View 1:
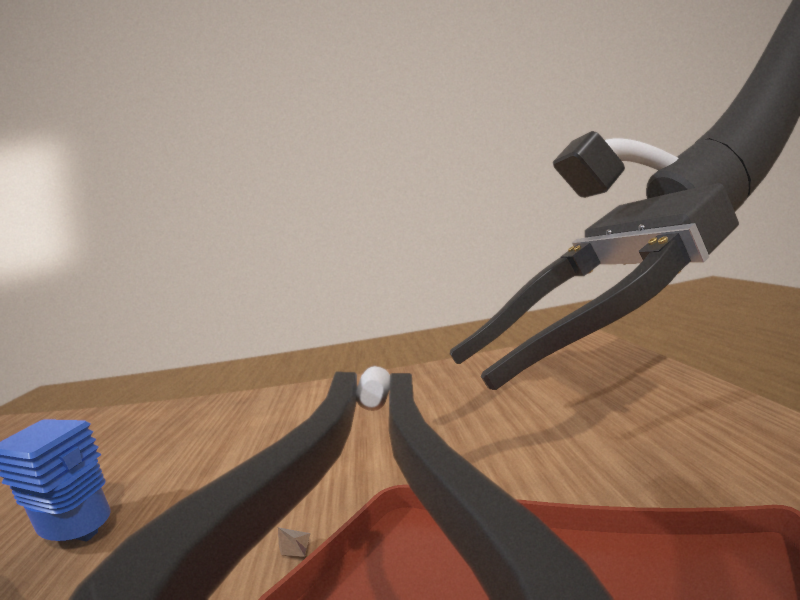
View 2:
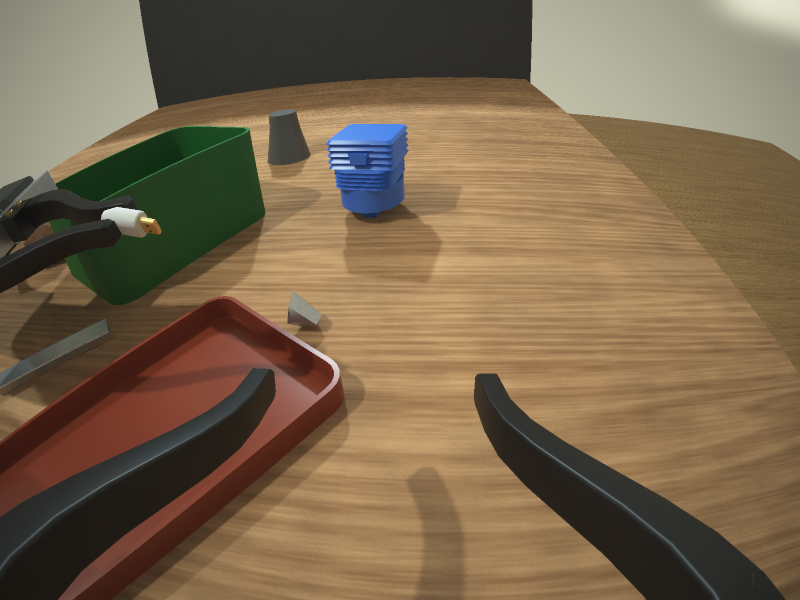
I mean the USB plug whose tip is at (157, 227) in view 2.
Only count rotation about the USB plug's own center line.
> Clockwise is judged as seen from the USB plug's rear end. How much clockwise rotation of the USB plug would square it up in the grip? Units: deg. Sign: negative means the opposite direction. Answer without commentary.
-16
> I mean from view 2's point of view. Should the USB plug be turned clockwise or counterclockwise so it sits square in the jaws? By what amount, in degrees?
Clockwise, 16 degrees
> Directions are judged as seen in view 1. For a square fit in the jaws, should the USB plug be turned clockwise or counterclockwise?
Counterclockwise
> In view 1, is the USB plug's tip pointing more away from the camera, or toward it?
Away
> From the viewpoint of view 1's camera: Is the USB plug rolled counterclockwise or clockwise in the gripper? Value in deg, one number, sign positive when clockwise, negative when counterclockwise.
16
